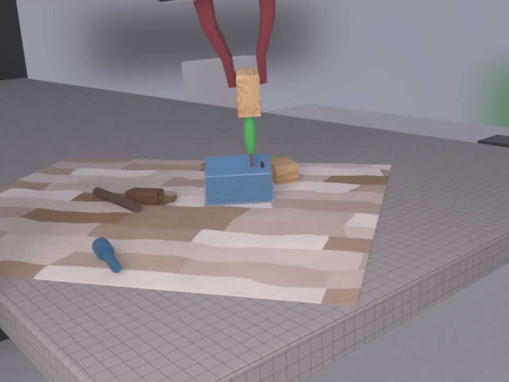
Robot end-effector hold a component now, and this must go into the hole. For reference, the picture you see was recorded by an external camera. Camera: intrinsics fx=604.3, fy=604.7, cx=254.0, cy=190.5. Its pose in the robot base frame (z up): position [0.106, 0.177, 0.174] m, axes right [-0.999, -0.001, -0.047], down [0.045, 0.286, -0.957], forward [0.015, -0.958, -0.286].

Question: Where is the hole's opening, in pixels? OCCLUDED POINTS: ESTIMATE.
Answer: (262, 164)
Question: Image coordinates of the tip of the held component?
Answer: (251, 165)
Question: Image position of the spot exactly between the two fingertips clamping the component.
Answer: (247, 81)
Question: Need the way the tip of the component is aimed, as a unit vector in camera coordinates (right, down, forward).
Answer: [0.04, 0.89, 0.46]
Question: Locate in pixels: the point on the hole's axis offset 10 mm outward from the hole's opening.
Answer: (262, 155)
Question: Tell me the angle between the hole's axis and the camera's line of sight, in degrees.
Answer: 58.6°
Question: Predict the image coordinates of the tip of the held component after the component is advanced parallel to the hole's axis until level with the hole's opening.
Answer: (251, 169)
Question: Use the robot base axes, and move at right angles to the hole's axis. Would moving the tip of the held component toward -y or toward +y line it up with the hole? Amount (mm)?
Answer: -y, 7.3 mm
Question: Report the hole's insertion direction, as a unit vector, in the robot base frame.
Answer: [0.01, -0.30, -0.95]
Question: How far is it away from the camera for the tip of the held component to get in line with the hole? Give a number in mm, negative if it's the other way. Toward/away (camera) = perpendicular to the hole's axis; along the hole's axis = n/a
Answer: 7.6
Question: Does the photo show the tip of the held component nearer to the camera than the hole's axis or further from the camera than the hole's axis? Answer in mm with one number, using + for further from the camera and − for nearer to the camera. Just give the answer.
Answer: -7.6
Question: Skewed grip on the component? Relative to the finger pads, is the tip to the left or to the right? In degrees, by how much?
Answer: Left, 5.0°
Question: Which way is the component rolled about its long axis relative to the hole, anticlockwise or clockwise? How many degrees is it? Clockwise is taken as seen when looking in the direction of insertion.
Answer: Unclear from this view: probably between 22.0° clockwise and 19.0° anticlockwise. I'd look again from closer, or from another side.
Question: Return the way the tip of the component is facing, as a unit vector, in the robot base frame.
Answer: [0.00, -0.18, -0.98]
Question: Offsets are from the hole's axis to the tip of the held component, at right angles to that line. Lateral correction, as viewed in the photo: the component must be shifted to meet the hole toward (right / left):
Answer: Right
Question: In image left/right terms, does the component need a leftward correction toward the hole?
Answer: No
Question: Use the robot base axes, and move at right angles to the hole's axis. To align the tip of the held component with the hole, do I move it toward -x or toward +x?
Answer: -x
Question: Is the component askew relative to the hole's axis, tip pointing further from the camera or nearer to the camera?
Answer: Nearer
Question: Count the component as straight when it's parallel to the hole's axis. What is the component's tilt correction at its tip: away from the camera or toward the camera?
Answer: The tip needs 6.8° away from the camera.
